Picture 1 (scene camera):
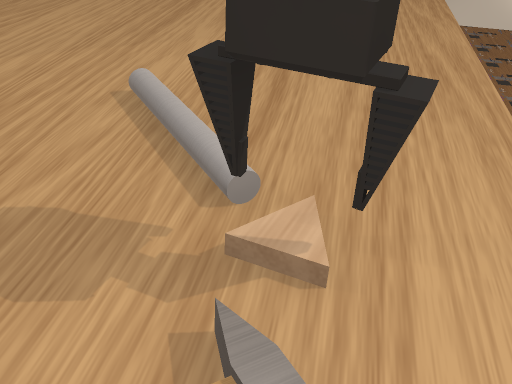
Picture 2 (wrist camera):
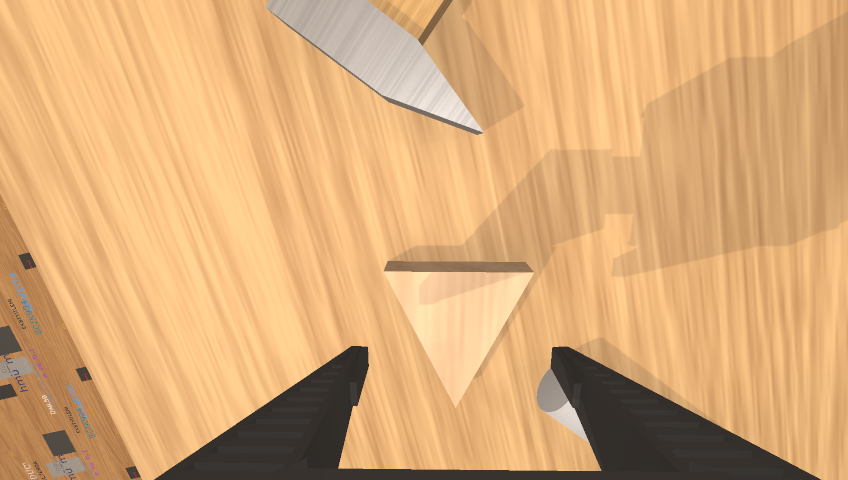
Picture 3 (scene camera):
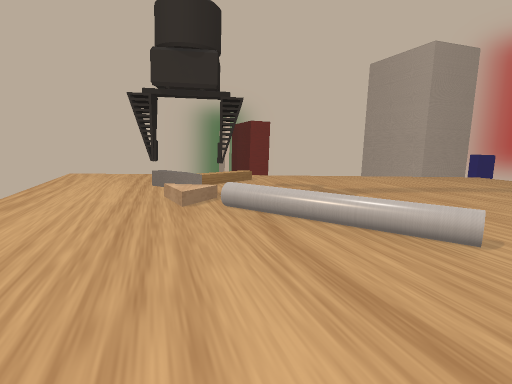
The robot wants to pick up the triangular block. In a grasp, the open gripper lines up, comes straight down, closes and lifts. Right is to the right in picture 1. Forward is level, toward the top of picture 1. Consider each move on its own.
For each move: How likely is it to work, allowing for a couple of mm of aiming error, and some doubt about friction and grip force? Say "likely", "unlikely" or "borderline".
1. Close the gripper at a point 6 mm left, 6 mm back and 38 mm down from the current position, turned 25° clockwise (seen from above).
unlikely
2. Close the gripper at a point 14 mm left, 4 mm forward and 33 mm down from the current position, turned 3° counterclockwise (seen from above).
unlikely
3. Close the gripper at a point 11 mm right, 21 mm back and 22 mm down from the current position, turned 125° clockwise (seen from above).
unlikely
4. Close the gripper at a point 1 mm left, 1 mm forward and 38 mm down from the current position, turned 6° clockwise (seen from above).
borderline
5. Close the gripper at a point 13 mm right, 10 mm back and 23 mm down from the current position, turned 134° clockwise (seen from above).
unlikely
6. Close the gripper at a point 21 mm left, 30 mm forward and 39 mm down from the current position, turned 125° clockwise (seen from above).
unlikely
